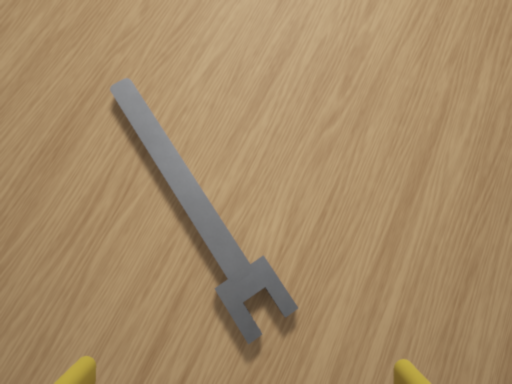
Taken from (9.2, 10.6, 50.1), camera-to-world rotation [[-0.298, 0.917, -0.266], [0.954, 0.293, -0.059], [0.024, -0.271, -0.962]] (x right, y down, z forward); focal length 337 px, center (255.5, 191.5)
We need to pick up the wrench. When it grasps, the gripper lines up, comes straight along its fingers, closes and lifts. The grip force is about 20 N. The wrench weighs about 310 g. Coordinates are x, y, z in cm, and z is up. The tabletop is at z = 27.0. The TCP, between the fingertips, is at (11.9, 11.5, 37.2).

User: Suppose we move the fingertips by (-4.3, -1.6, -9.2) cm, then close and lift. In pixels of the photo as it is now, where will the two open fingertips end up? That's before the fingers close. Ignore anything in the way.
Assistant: (164, 258) and (321, 260)

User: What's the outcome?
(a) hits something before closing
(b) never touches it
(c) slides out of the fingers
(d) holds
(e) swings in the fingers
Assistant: c
